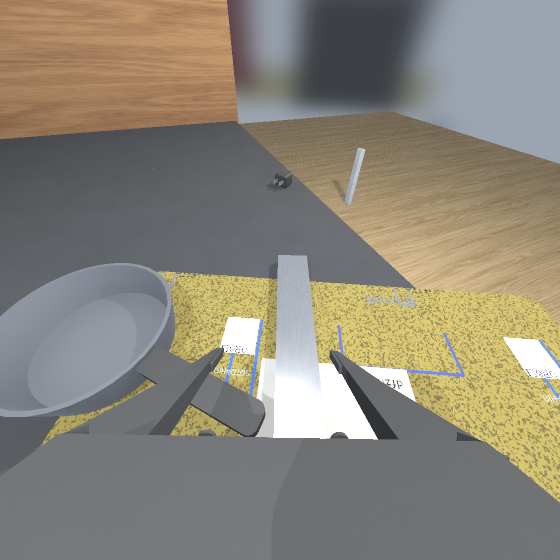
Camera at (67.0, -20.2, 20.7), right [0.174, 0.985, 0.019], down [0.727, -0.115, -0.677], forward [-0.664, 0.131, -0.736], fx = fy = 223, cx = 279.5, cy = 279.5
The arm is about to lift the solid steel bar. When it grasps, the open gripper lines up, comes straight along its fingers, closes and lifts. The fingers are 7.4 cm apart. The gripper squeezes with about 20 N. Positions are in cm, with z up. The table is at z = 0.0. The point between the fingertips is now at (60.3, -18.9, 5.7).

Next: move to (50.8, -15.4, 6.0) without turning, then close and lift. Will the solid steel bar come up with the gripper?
No.
